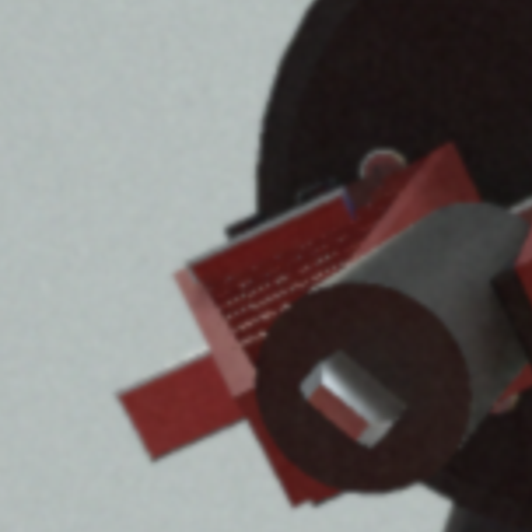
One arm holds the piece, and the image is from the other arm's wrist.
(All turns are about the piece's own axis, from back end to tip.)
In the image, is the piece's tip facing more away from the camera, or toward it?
Toward

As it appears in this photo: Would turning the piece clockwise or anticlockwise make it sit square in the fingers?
Clockwise

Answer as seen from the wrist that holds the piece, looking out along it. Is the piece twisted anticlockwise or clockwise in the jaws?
Clockwise

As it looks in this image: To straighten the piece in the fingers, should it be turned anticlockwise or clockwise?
Clockwise
